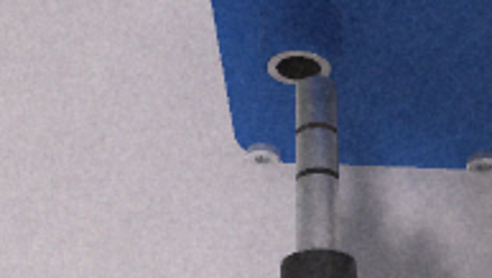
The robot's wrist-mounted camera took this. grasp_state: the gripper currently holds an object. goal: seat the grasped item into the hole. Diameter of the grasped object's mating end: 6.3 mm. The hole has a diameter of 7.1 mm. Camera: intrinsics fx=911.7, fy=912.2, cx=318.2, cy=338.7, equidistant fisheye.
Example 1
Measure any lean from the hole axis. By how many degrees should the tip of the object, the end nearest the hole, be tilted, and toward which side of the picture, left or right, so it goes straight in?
2.6° to the right
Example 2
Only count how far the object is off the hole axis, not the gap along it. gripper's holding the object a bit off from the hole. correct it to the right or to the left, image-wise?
to the left
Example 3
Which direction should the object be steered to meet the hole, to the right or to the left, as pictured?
It should be steered to the left.
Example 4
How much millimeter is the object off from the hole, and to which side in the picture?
2.8 mm to the right
